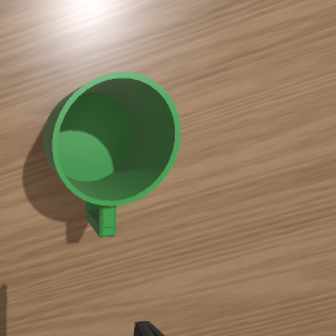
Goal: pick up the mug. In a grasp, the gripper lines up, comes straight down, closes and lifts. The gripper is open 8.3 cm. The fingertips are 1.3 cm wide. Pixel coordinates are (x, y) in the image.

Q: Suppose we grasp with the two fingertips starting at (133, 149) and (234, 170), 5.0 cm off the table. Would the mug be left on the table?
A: No.
